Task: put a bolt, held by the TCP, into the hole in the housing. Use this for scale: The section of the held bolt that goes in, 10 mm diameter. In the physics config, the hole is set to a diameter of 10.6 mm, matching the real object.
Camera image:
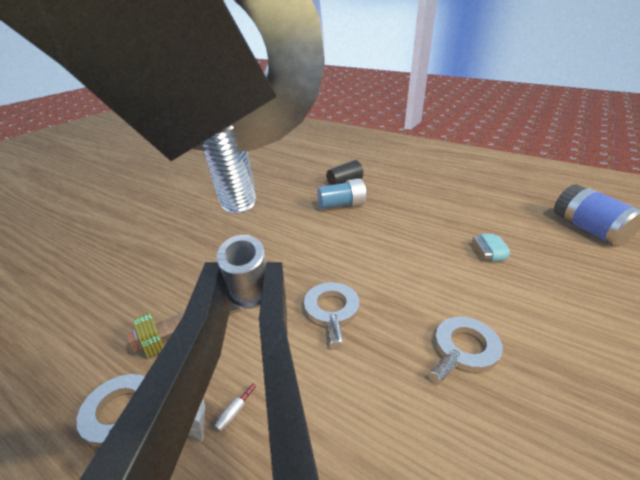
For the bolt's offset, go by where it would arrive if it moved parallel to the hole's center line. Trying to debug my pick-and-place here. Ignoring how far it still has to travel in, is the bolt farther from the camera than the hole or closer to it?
Closer
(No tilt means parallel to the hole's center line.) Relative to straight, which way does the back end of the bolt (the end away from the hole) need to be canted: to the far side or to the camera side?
Far side
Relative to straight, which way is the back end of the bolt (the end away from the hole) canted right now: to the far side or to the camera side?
Camera side
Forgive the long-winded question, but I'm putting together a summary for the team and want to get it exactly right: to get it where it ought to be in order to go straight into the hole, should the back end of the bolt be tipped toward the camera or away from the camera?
Away
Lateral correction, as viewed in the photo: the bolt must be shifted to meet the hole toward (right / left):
Left
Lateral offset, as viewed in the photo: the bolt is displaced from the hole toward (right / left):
Right
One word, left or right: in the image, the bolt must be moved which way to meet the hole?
left
